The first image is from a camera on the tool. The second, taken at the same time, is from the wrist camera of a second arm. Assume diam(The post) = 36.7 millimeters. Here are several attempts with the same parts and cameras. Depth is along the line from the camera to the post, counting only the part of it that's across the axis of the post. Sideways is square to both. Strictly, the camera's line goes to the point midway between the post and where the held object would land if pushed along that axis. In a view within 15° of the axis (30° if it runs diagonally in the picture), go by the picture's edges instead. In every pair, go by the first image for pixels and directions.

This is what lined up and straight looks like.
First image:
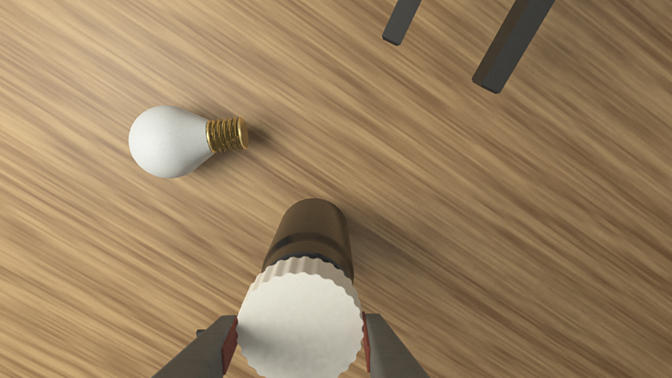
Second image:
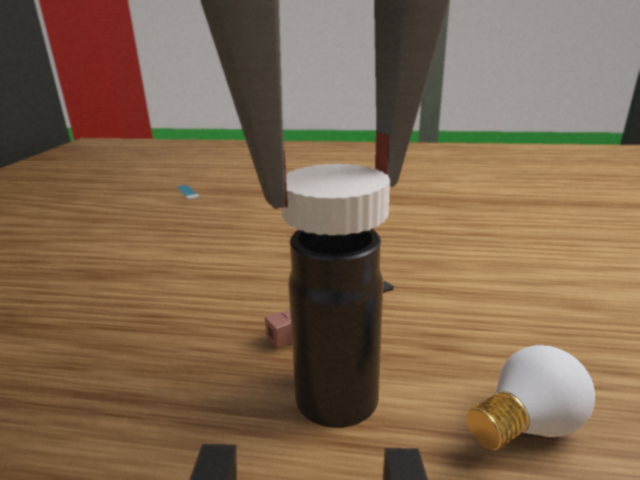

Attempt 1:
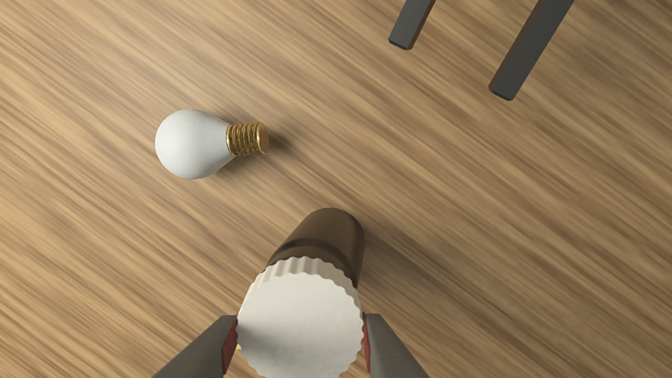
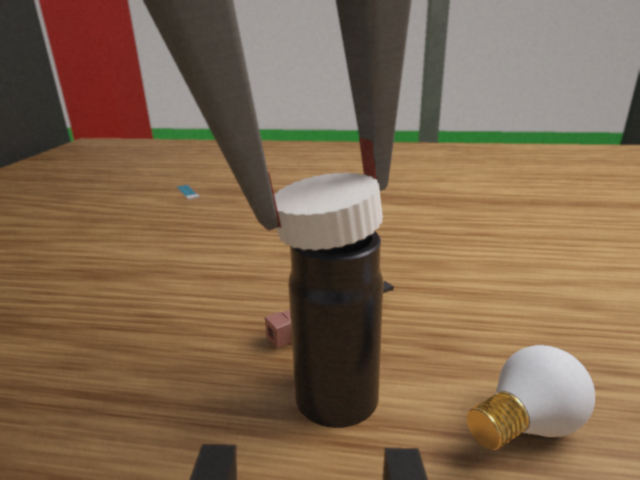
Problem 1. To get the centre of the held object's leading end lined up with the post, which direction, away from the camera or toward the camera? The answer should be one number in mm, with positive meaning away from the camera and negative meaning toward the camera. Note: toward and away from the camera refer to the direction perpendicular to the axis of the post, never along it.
1.2

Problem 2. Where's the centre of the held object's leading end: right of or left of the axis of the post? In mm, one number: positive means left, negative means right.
-2.2

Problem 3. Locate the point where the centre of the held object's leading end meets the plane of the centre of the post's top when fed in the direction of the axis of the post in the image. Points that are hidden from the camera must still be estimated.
[306, 303]
